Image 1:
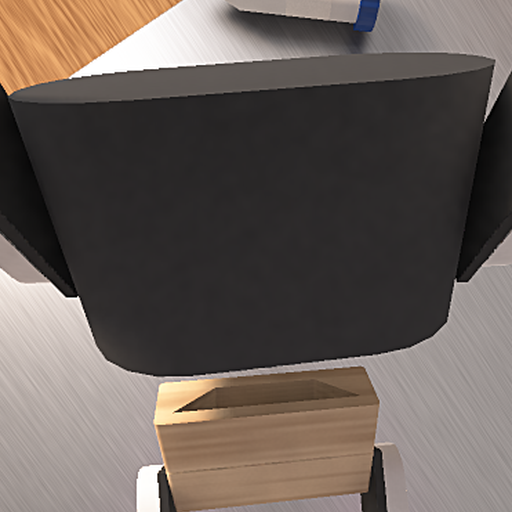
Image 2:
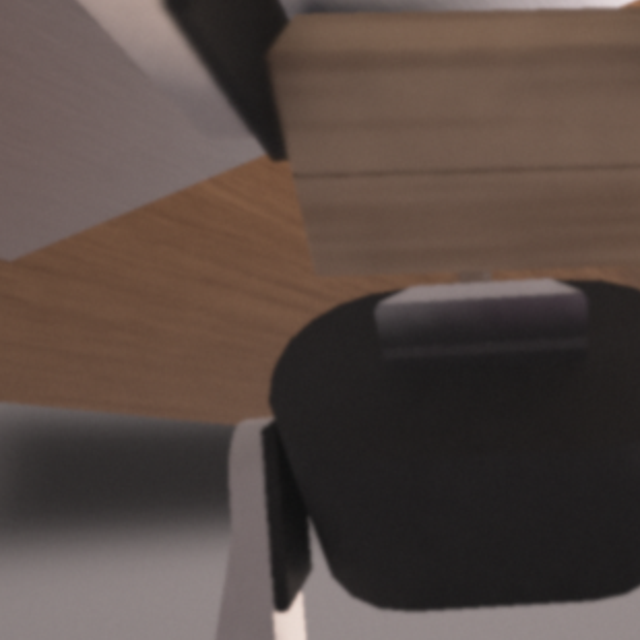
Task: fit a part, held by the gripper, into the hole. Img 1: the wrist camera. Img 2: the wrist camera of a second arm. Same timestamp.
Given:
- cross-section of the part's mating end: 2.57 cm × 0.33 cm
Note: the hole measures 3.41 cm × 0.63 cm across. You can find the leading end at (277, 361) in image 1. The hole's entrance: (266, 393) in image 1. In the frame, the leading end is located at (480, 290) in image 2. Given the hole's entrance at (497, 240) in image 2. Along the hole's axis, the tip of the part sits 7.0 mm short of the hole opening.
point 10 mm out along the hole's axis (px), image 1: (263, 347)
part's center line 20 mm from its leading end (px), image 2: (491, 407)
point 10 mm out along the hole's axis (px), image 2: (499, 307)
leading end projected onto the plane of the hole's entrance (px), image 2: (477, 241)
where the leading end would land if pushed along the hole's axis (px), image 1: (278, 393)

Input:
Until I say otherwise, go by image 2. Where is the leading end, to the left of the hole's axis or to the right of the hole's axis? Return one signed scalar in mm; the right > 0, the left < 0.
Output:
-2.3

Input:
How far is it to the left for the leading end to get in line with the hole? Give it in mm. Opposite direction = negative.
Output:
-2.3

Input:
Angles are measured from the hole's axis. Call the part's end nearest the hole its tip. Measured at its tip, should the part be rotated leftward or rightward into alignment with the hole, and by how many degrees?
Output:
Rightward, 2°

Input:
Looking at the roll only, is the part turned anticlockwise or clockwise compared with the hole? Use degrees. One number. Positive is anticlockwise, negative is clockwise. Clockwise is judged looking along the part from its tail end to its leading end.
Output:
0
